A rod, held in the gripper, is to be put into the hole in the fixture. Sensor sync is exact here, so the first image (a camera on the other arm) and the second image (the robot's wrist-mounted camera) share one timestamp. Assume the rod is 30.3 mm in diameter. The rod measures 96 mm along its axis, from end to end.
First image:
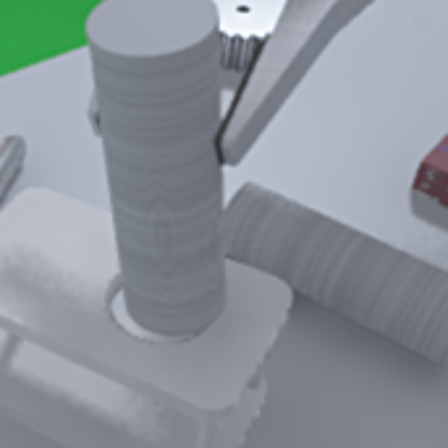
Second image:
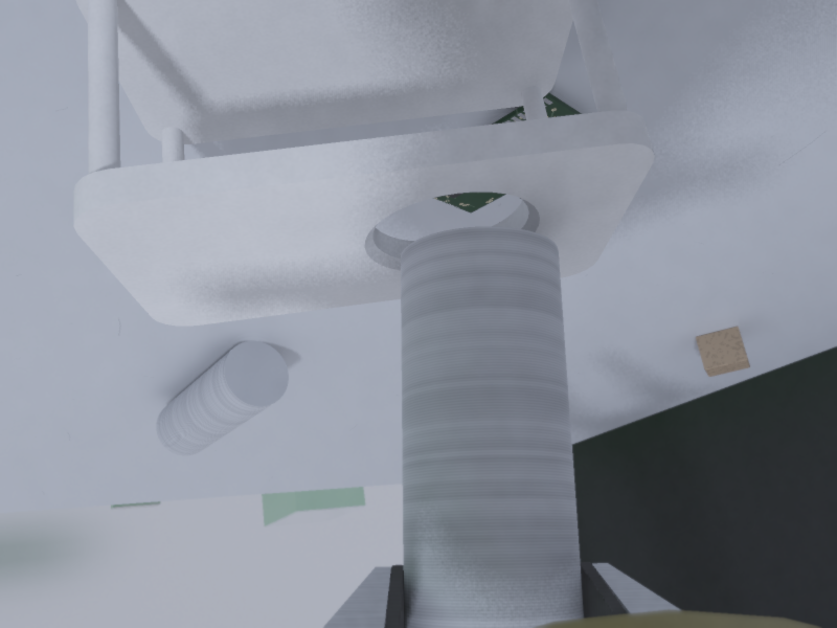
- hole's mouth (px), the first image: (161, 300)
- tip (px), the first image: (174, 297)
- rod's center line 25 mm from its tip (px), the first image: (170, 238)
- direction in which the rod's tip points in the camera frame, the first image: [0.17, 0.70, 0.69]
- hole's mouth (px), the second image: (452, 236)
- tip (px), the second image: (479, 256)
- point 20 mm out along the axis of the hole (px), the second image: (469, 333)
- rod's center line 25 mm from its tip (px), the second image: (483, 384)
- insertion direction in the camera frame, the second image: [-0.14, -0.93, 0.34]
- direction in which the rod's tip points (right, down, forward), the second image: [-0.01, -0.96, 0.28]
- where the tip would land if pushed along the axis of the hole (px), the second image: (474, 235)
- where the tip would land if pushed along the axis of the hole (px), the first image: (173, 307)
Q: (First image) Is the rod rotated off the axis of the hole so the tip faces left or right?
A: right
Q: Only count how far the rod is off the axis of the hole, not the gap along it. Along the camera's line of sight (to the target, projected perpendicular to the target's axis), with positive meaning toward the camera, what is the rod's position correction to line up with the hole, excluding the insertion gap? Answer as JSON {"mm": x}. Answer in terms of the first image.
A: {"mm": -2.3}
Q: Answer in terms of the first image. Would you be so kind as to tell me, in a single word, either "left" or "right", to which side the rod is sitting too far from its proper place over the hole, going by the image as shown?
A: right
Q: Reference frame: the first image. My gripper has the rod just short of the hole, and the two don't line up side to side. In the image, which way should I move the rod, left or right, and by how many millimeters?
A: Left, 3.9 mm
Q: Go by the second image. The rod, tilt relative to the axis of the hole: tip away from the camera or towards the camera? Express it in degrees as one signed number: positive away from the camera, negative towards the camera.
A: -2.5
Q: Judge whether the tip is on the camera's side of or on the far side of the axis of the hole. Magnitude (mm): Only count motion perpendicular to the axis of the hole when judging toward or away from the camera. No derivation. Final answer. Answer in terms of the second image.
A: 1.4 mm to the far side
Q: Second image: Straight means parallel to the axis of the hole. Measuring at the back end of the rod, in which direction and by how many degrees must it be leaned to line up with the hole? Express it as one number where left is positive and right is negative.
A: -7.8°
